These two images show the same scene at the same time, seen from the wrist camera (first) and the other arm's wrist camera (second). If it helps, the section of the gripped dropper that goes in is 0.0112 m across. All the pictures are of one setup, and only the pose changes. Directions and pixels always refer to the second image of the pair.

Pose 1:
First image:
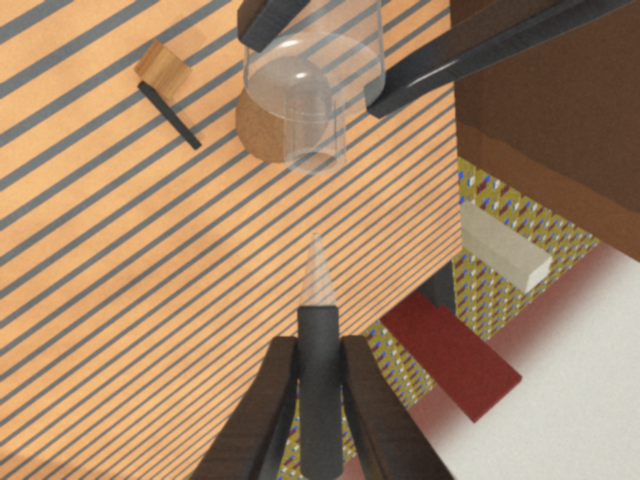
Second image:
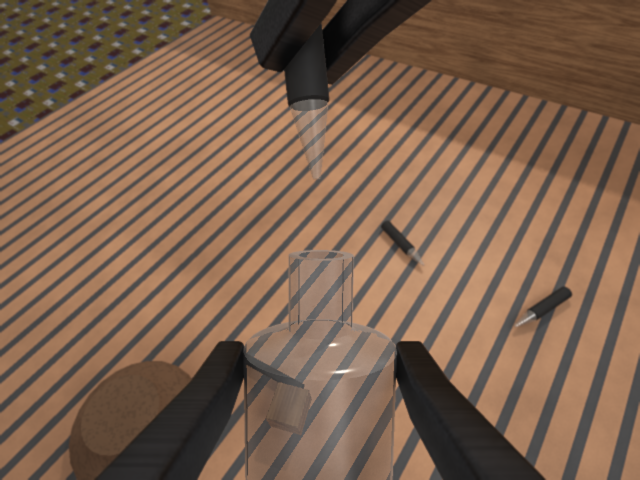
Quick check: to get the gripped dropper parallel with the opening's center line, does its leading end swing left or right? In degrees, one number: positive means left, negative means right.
+7

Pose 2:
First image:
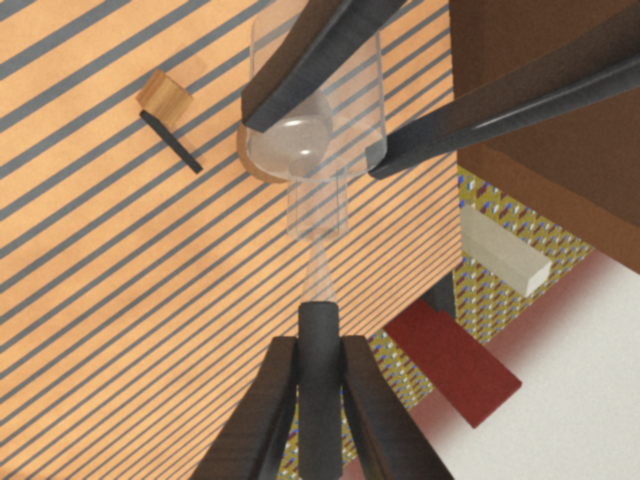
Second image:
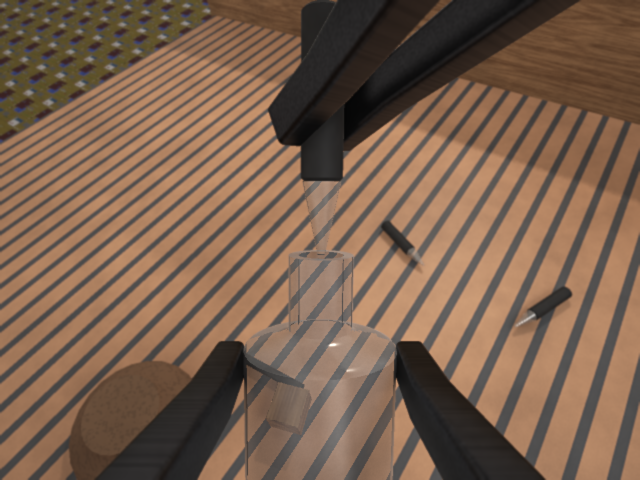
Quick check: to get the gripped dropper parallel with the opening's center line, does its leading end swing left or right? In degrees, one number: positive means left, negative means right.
0

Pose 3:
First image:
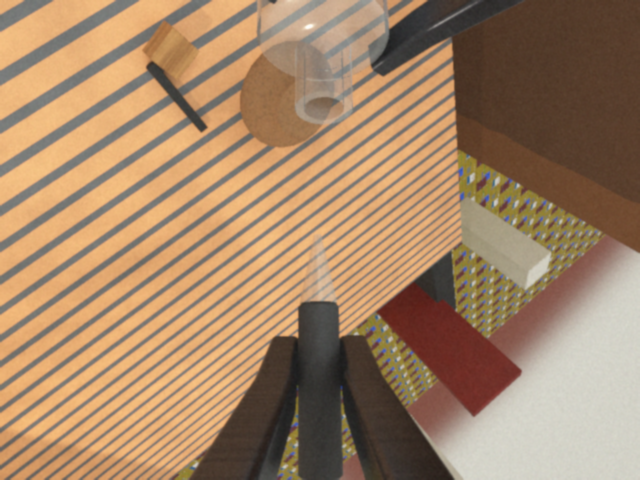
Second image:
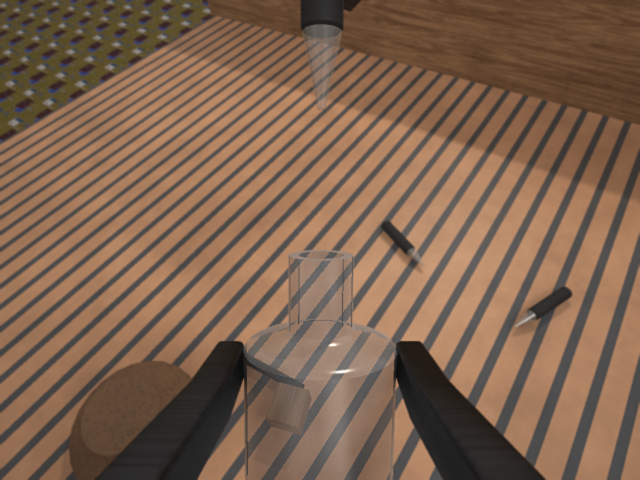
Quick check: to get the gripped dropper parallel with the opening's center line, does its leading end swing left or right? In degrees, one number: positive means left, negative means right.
0

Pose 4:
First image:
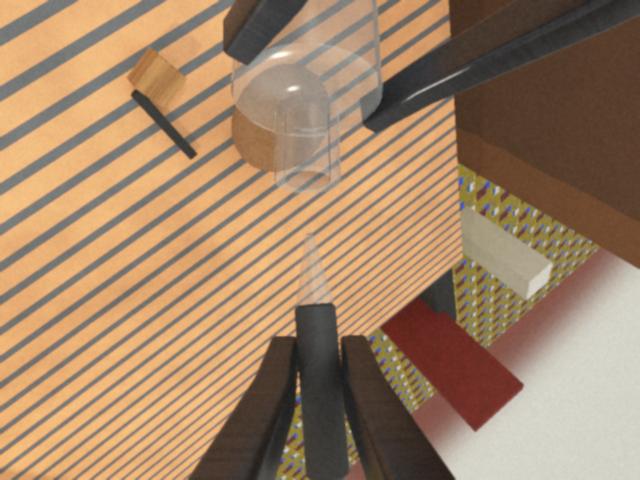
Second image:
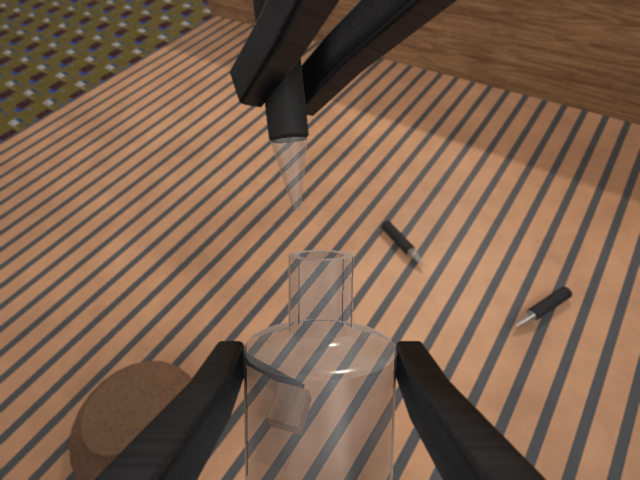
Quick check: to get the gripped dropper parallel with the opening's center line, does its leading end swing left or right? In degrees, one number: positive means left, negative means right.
+7

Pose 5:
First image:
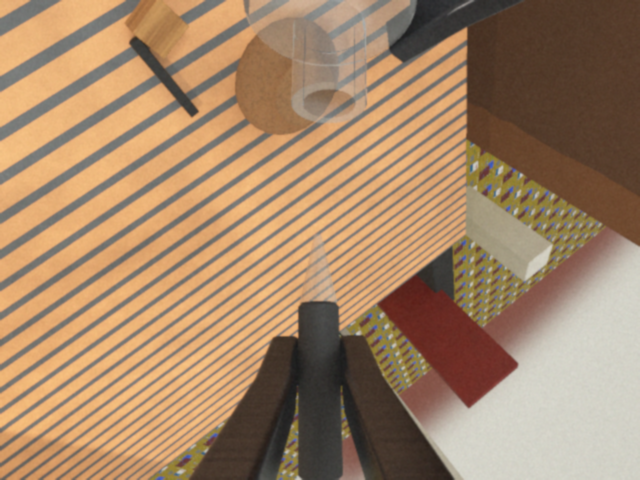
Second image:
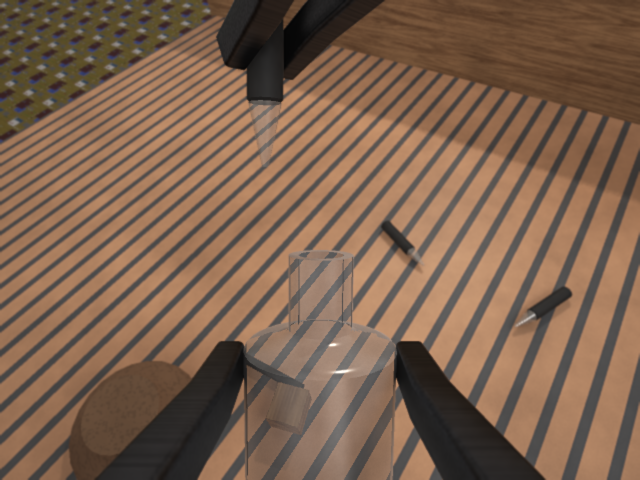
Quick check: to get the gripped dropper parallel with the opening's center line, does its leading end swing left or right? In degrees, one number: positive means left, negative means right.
0
